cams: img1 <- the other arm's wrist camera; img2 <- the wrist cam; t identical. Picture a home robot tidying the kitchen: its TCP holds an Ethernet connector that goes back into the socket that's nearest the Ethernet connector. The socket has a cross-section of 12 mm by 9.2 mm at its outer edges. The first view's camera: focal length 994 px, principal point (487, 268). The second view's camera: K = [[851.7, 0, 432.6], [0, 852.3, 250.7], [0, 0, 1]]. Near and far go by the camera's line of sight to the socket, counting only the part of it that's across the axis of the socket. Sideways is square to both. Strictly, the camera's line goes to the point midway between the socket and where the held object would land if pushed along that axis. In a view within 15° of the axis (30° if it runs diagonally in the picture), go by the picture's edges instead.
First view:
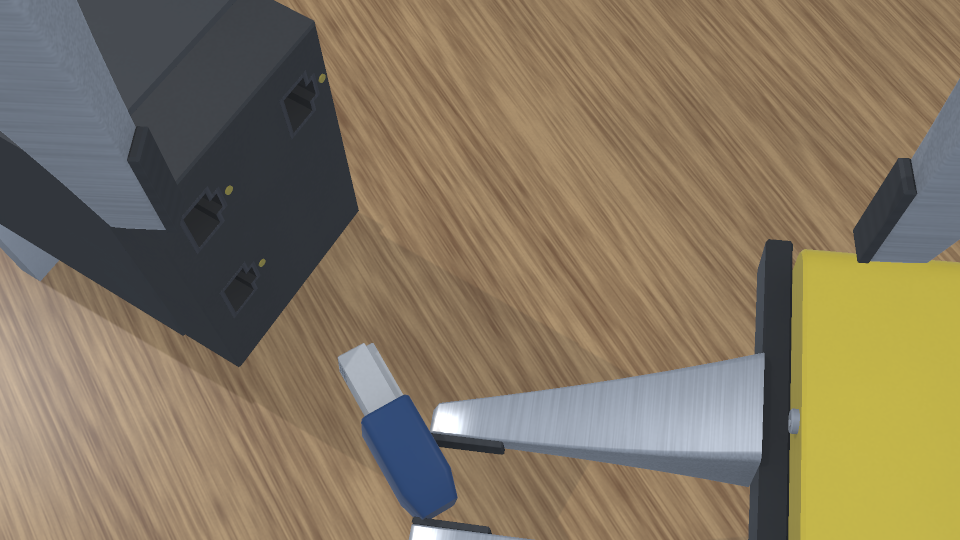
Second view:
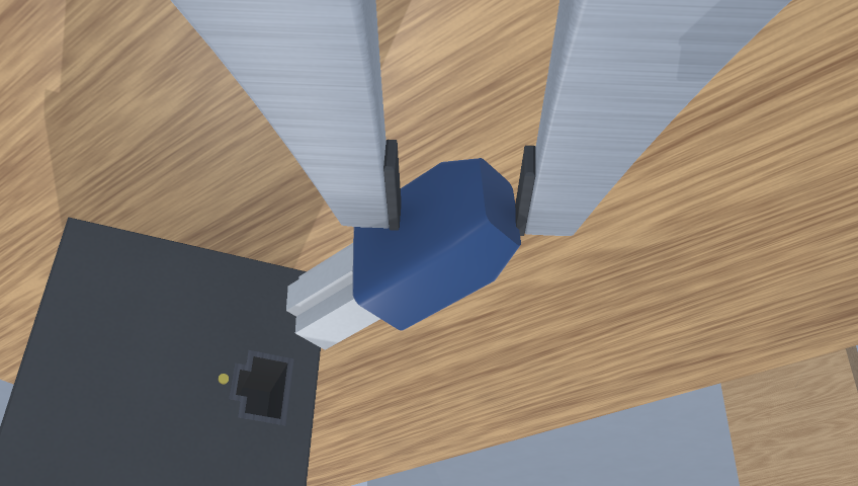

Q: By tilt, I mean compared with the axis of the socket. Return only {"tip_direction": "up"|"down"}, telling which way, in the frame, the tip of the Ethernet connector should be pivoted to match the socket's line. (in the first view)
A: {"tip_direction": "down"}
